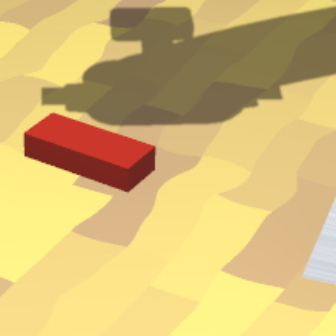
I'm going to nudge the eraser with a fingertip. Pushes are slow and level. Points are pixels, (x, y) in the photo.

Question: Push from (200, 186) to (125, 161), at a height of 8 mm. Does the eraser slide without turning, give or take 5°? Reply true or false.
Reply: true
